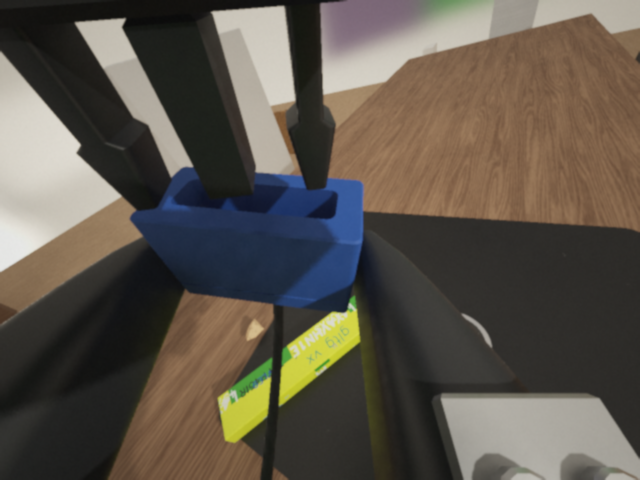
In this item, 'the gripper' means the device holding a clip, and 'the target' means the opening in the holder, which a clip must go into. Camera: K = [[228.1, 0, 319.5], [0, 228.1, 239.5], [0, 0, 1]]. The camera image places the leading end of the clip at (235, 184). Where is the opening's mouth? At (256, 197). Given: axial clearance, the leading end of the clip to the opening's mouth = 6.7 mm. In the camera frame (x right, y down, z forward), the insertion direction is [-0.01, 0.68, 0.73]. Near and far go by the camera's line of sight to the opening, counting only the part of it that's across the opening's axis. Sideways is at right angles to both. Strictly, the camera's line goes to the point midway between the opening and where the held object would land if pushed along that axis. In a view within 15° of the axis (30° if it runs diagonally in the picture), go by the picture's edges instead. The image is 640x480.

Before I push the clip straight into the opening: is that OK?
Not yet. Swing the clip's back end 3.5 degrees to the right, pivoting on its leading end. Turn it 15.3 degrees clockwise, as seen from its back end. Move the clip 0.26 cm to the right and 0.51 cm away from the viewer. Then slide it straight in.
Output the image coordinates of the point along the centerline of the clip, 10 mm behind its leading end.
(209, 114)
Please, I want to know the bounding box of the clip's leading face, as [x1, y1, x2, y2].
[134, 161, 327, 211]
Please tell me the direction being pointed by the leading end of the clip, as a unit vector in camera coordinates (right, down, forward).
[0.05, 0.66, 0.75]
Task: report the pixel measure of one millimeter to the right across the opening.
5.3
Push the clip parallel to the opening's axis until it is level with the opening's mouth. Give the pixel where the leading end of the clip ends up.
(245, 216)
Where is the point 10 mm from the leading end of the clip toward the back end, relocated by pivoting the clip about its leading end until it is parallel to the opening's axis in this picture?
(214, 113)
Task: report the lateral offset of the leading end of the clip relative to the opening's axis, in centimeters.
0.57
